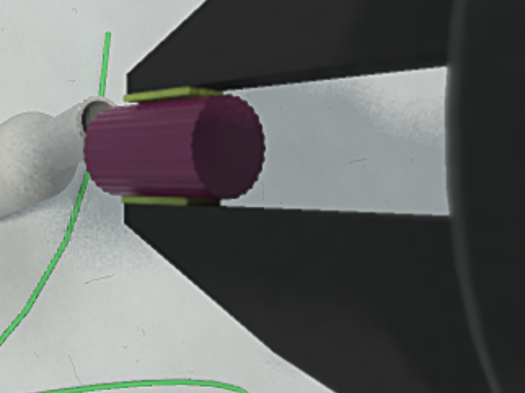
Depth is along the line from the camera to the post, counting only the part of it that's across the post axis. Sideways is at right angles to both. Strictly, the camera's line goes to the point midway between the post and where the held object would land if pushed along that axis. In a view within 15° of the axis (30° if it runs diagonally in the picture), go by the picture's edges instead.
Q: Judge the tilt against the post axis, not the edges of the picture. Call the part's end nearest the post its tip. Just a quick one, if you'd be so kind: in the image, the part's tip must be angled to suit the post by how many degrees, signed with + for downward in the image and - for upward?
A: +13°
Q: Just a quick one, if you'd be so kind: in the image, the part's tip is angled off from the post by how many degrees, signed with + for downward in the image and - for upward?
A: -13°
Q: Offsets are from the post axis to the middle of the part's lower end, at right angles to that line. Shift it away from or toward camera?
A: Away
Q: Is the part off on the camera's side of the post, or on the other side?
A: the camera's side
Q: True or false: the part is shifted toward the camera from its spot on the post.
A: True
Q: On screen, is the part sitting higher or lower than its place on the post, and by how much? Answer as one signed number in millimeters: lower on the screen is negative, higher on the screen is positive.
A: -6.6 mm
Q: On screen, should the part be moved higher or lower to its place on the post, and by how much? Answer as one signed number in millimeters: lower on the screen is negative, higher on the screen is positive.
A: +6.6 mm
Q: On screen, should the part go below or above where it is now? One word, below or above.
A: above
